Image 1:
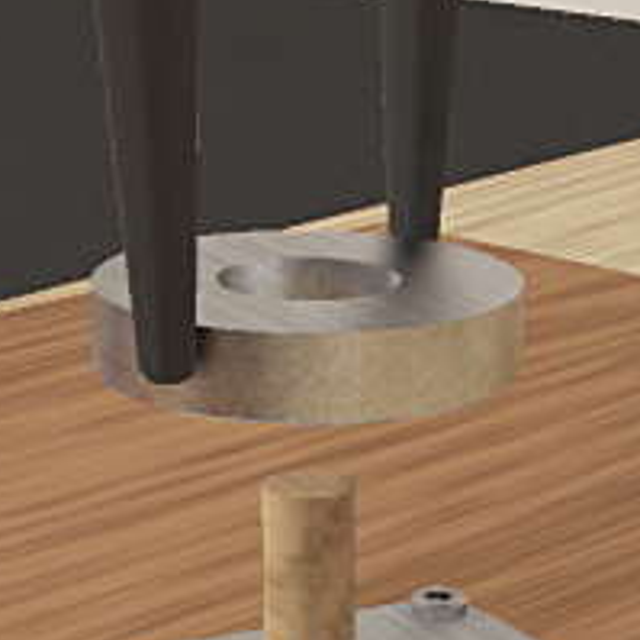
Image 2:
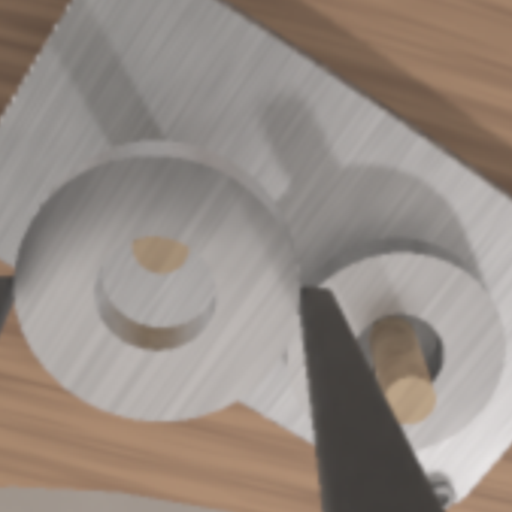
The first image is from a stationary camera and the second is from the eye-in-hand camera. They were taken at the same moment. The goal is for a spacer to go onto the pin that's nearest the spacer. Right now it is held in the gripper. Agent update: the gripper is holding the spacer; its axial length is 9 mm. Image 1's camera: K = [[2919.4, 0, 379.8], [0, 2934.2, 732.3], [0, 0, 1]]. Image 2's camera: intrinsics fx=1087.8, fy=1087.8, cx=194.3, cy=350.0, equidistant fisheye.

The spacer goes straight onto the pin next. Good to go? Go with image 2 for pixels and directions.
Yes. It's lined up and straight, so guide it straight on.
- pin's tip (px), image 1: (309, 483)
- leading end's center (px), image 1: (307, 365)
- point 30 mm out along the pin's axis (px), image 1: (310, 195)
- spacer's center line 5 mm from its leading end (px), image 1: (307, 316)
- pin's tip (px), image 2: (160, 247)
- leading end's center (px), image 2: (159, 273)
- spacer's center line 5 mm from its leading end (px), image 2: (157, 285)
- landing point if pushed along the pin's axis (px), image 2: (165, 246)
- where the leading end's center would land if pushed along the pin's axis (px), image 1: (307, 485)
